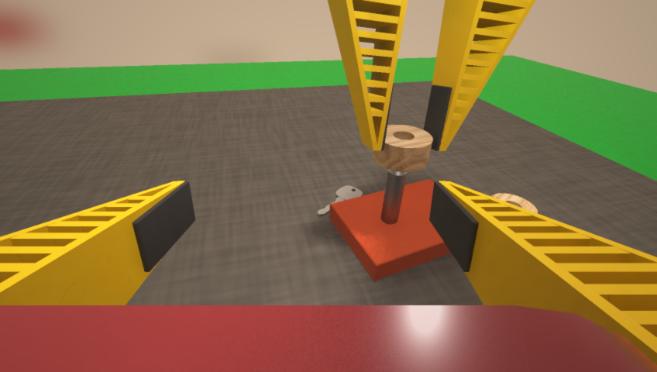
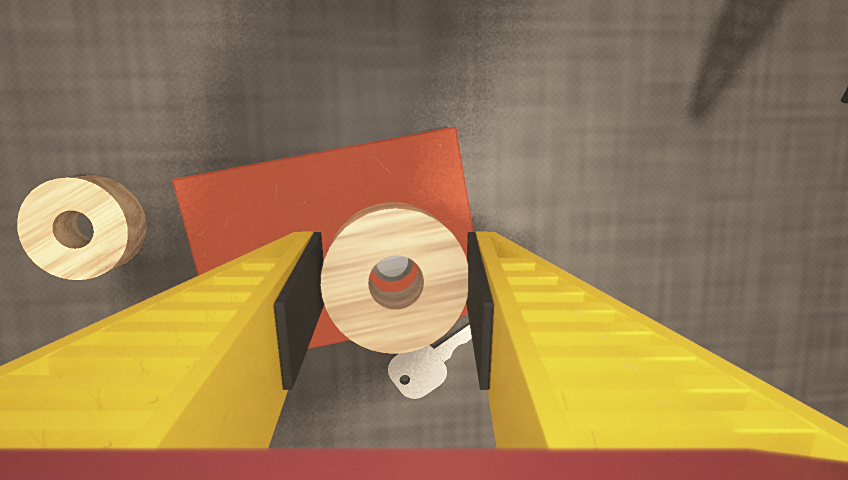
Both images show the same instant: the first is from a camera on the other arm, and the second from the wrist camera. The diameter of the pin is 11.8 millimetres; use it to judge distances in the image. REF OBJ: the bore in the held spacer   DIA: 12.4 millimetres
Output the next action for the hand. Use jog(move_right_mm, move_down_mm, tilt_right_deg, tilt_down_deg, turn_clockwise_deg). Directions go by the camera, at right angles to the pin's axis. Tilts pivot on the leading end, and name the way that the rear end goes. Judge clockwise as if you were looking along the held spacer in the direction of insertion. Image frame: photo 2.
jog(0.1, -0.2, 0, 0, 0)
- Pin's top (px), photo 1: (398, 168)
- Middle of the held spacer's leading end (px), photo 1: (399, 158)
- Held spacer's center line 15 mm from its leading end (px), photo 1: (403, 135)
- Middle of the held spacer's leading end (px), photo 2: (393, 268)
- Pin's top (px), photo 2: (392, 261)
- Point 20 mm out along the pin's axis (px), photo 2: (396, 279)
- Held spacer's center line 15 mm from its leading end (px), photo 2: (396, 282)
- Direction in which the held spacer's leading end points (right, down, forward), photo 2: [-0.10, -0.17, 0.98]
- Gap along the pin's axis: 6.9 mm
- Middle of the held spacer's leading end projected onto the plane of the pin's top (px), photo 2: (391, 262)
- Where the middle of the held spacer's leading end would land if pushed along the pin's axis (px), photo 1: (397, 168)
